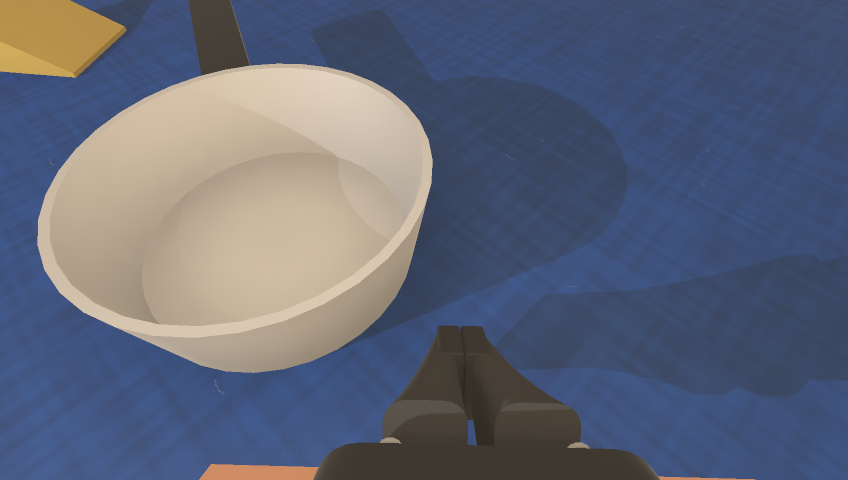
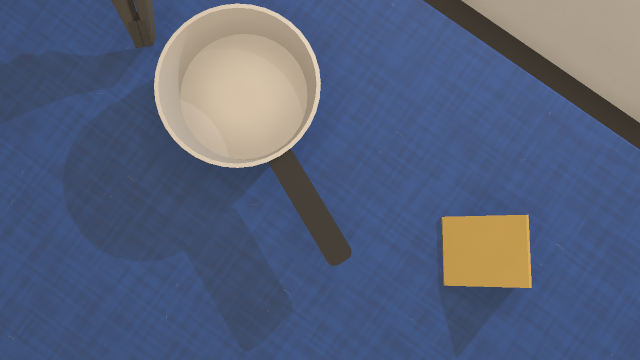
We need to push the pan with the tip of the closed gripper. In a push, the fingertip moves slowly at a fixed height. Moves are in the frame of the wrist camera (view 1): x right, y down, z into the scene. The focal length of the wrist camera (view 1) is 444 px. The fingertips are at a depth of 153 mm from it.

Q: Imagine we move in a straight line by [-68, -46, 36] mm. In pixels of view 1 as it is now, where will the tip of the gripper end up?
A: [292, 225]

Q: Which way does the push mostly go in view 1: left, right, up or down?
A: left

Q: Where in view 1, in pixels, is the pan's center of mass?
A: [266, 207]

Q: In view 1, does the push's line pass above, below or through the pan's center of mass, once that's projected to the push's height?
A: Through it

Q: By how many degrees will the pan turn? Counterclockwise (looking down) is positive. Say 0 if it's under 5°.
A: 0

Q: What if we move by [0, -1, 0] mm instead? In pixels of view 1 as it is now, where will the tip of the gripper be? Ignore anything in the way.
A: [459, 351]

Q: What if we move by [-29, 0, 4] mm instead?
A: [378, 351]
